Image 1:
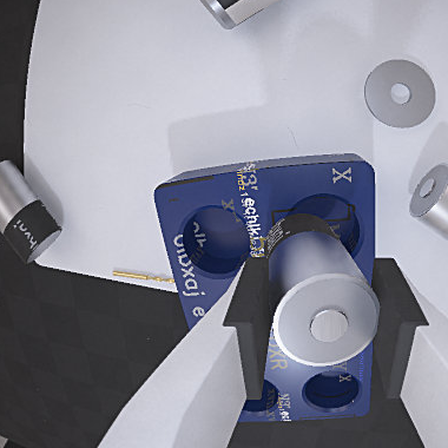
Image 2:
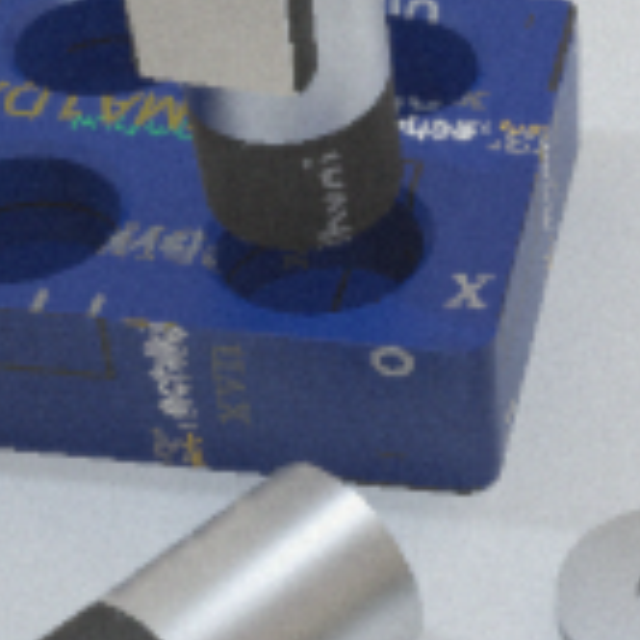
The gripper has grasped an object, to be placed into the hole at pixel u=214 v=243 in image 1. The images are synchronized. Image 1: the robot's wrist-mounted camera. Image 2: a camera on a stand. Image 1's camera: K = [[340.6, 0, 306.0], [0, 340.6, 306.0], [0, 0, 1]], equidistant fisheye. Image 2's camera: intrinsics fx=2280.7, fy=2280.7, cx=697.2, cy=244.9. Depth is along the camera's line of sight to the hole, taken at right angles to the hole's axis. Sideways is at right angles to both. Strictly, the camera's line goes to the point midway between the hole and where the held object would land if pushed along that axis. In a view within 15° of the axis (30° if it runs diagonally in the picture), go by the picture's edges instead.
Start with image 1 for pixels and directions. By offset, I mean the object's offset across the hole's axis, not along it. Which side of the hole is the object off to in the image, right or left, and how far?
Right, 38.0 mm

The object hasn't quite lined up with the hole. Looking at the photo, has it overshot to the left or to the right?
It has overshot to the right.

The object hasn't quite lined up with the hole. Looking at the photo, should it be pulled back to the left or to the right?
It should be pulled back to the left.

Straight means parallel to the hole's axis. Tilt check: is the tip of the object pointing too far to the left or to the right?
left

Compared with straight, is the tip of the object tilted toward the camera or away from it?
The tip is tilted 4° away from the camera.

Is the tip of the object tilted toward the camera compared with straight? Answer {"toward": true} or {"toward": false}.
{"toward": false}

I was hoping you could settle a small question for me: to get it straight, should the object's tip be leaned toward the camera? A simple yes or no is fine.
Yes
